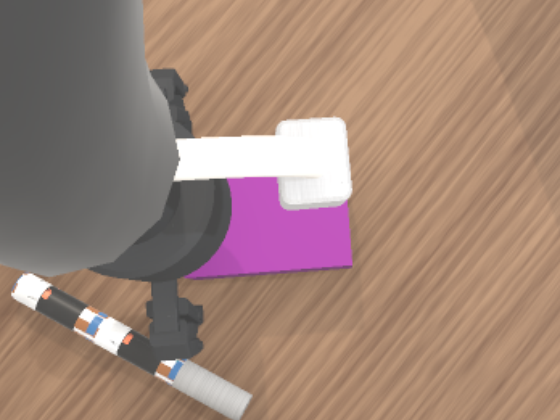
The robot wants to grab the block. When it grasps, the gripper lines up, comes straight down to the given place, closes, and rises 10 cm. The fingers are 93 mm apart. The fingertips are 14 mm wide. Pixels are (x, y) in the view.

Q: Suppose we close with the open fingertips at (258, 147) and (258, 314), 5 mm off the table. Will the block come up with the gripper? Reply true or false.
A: true
